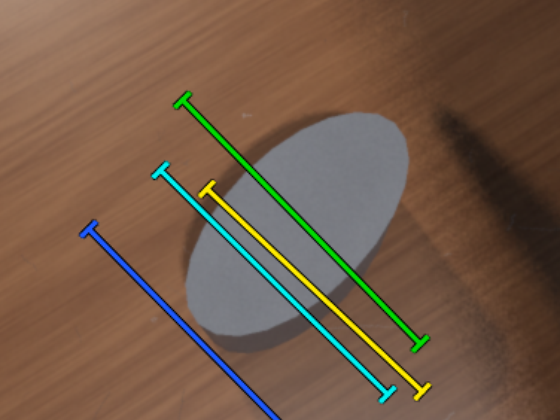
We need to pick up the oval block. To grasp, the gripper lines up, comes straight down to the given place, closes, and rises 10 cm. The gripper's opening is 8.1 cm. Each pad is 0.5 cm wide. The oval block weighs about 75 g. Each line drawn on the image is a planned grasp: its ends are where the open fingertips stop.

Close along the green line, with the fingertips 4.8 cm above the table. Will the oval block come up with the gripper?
No.
